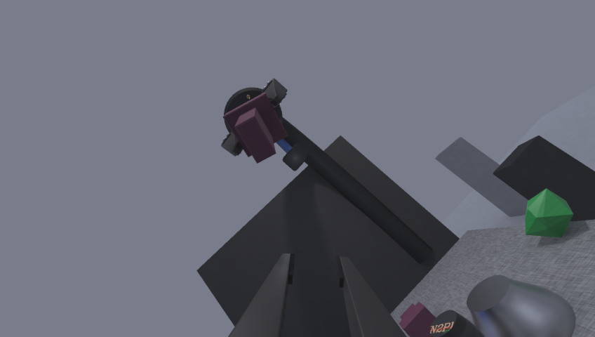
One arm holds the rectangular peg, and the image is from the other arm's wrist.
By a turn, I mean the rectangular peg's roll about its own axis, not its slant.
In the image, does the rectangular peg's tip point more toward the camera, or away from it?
toward
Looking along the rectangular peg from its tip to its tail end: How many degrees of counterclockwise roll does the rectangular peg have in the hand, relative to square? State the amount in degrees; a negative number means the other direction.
-22.0
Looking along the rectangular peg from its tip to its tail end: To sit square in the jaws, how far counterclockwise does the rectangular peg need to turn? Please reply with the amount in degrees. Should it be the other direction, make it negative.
22.0
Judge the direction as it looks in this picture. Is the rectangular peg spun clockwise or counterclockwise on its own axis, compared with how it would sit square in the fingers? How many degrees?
22.0° clockwise
